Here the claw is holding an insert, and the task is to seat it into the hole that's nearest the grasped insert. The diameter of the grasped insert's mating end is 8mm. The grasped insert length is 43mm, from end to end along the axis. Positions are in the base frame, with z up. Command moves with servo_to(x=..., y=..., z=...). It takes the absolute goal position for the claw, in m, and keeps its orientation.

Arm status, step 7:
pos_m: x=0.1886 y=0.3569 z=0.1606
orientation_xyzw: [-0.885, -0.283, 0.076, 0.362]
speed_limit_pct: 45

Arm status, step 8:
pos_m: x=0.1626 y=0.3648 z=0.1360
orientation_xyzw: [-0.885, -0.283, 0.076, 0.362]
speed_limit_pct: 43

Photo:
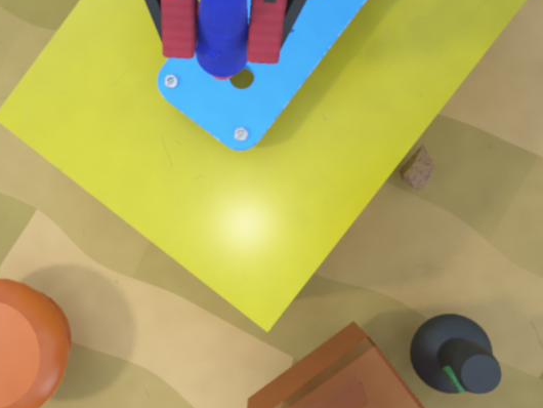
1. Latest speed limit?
43%
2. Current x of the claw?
0.1626 m
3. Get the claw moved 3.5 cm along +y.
servo_to(x=0.1626, y=0.3998, z=0.1360)
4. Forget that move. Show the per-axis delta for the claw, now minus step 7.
x=-0.0260 y=0.0079 z=-0.0246
